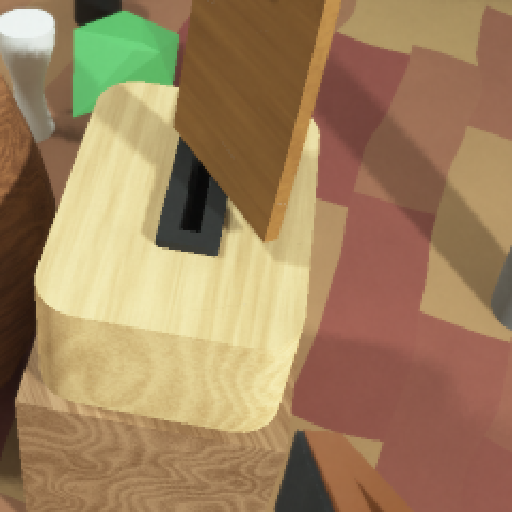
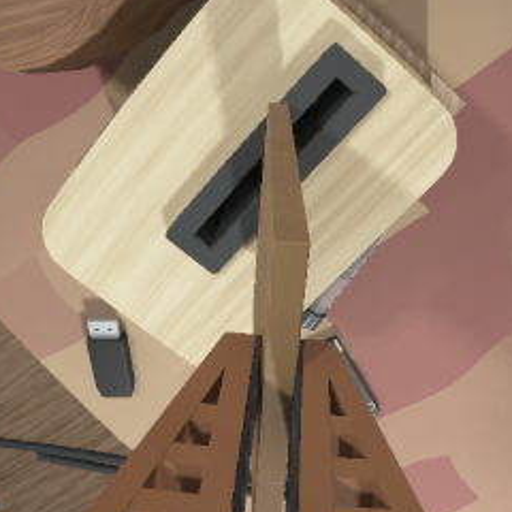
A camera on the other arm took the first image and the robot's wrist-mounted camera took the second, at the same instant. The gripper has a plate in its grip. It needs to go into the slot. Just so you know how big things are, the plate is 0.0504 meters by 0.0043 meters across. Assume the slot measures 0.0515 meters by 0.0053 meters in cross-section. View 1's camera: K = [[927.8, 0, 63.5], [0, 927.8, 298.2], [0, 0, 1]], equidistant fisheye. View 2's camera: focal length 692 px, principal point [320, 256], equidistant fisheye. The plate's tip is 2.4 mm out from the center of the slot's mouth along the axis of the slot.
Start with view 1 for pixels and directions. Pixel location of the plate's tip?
[222, 180]

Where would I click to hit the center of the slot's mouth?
[203, 165]

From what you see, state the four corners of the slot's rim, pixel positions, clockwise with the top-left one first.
[205, 108], [223, 111], [199, 231], [179, 227]

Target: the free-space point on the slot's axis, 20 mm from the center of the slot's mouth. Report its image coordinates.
[209, 108]

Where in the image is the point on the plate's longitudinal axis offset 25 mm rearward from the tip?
[238, 104]

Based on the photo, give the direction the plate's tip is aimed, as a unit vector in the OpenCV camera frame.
[-0.05, 0.67, 0.74]

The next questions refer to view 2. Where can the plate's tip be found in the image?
[269, 207]

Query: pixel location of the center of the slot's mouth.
[270, 165]

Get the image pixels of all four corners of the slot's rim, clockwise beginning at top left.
[336, 77], [354, 92], [211, 247], [194, 234]

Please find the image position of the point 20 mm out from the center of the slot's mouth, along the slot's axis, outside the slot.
[264, 195]

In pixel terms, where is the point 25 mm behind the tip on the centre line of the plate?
[270, 251]

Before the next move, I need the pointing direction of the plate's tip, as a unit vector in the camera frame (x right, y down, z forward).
[-0.08, -0.42, 0.90]

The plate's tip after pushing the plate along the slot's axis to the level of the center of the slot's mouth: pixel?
[269, 204]

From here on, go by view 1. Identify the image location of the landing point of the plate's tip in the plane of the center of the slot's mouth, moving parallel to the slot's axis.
[221, 186]

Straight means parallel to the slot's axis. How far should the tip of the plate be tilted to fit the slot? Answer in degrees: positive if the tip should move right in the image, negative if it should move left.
+3°

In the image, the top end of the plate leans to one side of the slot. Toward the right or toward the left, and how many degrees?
Toward the right, 3°

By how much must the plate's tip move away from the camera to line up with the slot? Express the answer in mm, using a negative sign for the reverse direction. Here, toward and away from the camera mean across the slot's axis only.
7.6

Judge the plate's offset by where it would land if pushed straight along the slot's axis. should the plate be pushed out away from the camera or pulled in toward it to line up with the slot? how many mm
pushed out away from the camera, 7.6 mm

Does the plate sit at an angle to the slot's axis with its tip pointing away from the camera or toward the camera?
toward

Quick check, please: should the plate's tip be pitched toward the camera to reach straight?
No

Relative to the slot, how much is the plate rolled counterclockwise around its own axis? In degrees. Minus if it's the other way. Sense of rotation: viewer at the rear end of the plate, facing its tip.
36

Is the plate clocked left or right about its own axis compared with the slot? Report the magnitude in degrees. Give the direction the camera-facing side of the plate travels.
36° right

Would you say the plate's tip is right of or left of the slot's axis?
right

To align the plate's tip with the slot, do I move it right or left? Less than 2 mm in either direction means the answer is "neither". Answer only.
left
